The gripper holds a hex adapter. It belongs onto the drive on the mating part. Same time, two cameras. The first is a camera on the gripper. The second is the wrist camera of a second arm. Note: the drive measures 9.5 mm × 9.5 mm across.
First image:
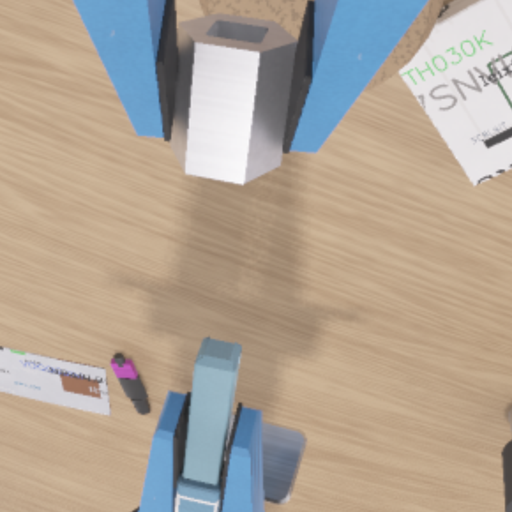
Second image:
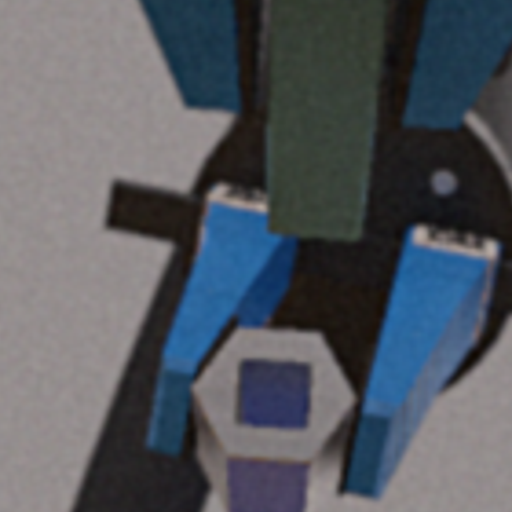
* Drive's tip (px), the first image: (219, 349)
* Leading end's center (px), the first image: (224, 156)
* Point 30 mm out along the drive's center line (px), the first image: (232, 243)
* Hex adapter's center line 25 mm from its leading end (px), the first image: (237, 33)
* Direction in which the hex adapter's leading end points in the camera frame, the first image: [-0.08, 0.88, 0.46]
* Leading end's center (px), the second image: (273, 393)
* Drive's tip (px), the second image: (315, 205)
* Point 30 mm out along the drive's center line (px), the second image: (305, 332)
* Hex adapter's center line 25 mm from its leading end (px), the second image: (272, 461)
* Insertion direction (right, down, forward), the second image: [0.00, -0.55, -0.83]
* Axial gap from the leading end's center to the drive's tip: 50 mm
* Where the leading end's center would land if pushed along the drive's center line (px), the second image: (280, 202)
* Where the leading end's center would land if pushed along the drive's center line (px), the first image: (204, 346)

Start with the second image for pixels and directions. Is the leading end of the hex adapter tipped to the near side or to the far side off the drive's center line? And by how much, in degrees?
Far side, 0.2 degrees

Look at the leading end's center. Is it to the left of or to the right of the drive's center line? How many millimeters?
Left, 4 mm

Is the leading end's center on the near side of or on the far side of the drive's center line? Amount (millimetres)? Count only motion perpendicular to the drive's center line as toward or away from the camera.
0 mm
